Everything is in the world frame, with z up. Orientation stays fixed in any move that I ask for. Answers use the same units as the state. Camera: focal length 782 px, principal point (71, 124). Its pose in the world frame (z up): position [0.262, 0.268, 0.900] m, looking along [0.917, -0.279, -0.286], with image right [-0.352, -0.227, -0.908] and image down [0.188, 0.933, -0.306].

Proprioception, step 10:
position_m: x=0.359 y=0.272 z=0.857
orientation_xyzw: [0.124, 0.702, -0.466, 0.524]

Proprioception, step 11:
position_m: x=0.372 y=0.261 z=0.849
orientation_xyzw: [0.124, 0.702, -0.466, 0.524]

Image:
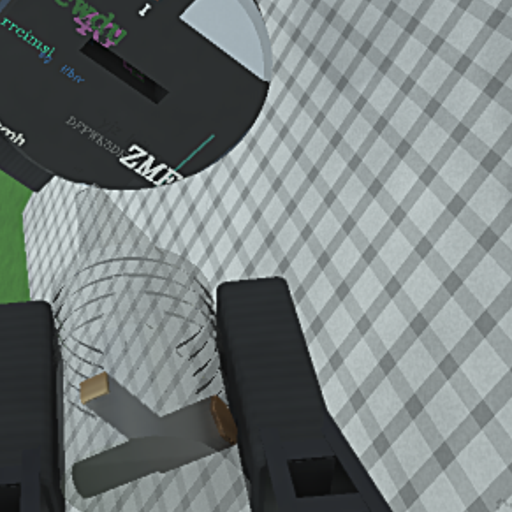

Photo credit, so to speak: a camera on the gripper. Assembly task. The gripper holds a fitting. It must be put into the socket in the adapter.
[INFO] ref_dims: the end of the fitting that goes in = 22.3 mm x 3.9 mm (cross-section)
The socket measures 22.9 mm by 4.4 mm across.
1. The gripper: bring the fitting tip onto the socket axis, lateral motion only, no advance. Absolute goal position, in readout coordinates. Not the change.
x=0.372 y=0.261 z=0.847
